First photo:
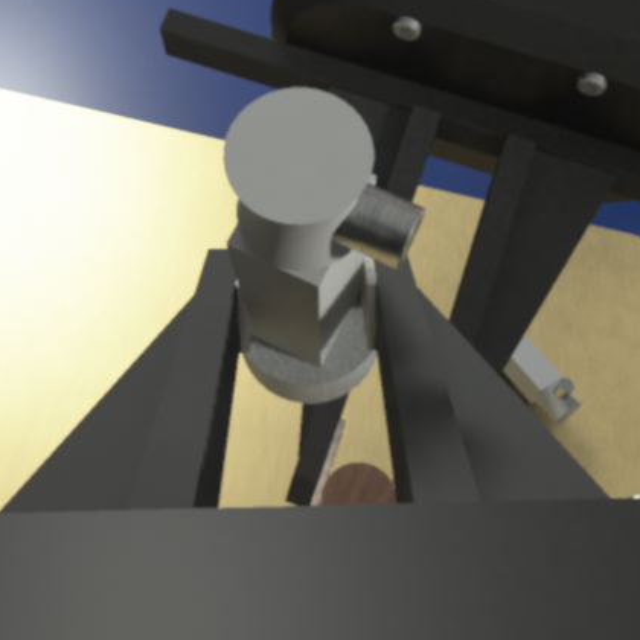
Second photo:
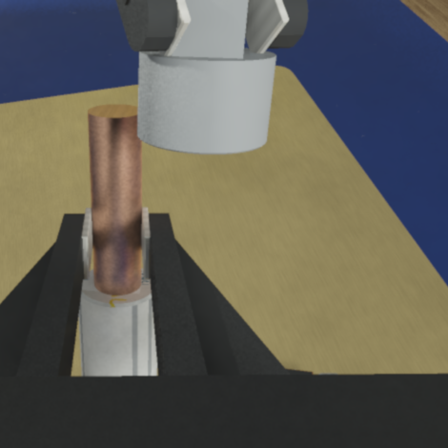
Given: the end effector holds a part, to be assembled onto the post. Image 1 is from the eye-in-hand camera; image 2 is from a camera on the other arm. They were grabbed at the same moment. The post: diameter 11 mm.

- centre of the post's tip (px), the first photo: [359, 500]
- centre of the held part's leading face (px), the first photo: [310, 334]
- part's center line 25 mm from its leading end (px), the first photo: [306, 283]
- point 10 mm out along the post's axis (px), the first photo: [364, 491]
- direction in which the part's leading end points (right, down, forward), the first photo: [0.00, 0.32, 0.95]
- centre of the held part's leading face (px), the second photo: [201, 137]
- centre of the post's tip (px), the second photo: [114, 110]
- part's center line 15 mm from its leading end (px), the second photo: [207, 44]
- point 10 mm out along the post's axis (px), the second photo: [114, 59]
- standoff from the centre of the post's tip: 0.7 mm
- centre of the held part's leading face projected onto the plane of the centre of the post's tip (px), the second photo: [200, 141]
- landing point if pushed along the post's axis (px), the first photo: [309, 335]

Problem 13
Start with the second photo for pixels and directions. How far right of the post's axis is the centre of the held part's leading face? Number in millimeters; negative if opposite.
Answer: 15.8

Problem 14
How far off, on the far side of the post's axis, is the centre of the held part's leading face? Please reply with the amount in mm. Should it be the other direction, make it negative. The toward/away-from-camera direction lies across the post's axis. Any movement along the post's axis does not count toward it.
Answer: -20.4

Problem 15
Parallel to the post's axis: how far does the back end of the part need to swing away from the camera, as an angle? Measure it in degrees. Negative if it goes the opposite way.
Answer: -3

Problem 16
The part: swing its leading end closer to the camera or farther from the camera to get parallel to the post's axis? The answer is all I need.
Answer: farther
